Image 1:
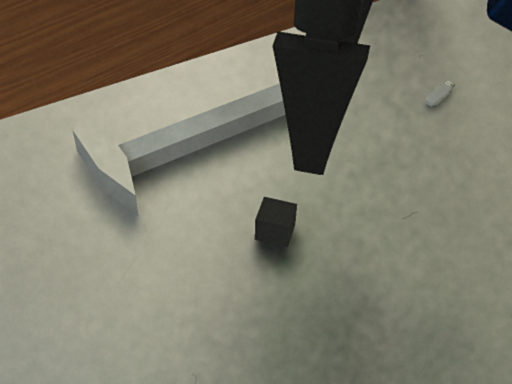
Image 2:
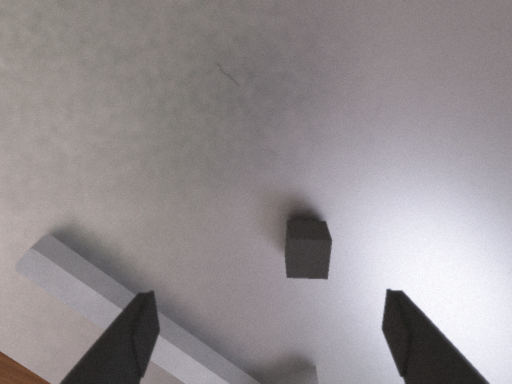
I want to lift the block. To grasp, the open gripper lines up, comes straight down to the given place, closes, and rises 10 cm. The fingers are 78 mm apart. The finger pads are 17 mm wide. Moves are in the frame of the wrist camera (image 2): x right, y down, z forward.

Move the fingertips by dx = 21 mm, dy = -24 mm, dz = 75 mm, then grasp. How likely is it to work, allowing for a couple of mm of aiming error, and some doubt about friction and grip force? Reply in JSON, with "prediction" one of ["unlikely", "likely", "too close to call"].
{"prediction": "likely"}

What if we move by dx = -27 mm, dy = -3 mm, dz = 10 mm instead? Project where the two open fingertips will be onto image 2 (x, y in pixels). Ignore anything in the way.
(93, 293) and (302, 291)

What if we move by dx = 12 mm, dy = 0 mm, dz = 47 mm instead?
(209, 279) and (376, 277)
